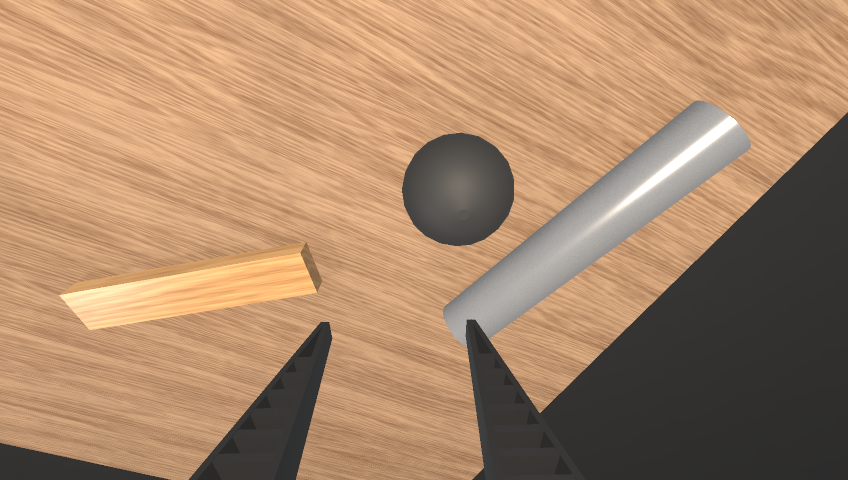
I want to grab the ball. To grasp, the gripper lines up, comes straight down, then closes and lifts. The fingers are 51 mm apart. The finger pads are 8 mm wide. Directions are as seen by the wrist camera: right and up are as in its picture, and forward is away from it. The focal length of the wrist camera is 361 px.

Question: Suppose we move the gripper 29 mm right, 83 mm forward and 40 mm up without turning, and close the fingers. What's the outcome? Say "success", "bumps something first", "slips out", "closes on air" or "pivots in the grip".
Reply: slips out

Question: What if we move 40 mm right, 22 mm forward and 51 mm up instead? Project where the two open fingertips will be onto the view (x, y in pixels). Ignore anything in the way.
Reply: (435, 201) and (552, 199)

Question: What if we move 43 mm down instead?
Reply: (330, 444) and (466, 442)

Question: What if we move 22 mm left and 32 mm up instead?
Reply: (271, 245) and (406, 243)

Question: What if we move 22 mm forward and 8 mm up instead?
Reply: (344, 298) and (460, 296)

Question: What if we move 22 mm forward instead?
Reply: (343, 317) and (460, 315)

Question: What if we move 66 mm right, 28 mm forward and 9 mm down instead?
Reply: (492, 334) and (603, 332)

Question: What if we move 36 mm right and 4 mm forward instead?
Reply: (426, 327) and (557, 325)

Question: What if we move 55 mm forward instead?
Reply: (358, 304) and (454, 302)
